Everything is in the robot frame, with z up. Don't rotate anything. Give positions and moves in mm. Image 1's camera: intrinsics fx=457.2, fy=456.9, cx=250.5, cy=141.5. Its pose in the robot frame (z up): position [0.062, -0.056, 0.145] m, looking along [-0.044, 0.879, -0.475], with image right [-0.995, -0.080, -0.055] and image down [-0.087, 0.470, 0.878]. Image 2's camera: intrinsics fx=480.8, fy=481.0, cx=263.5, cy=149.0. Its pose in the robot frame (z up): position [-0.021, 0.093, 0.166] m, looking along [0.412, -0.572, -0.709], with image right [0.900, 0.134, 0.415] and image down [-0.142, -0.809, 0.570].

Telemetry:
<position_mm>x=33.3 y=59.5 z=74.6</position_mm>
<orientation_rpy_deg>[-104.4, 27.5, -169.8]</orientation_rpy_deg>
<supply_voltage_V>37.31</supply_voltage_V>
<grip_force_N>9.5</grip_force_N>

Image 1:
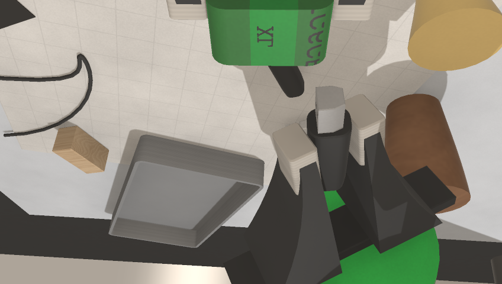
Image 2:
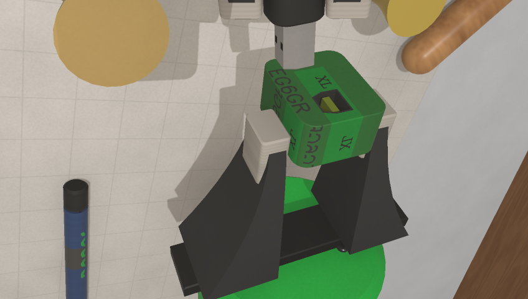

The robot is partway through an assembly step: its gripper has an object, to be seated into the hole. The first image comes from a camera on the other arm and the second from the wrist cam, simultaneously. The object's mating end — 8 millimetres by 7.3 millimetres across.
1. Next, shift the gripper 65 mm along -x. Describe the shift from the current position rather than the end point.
x=-65.0 y=0.0 z=0.0
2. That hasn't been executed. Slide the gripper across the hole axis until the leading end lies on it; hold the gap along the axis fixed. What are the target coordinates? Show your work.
Now at x=33.3 y=59.5 z=74.6
Move by x=15.2 y=1.8 z=-1.2
x: 33.3 + 15.2 = 48.5
y: 59.5 + 1.8 = 61.3
z: 74.6 - 1.2 = 73.4
Final answer: x=48.5 y=61.3 z=73.4
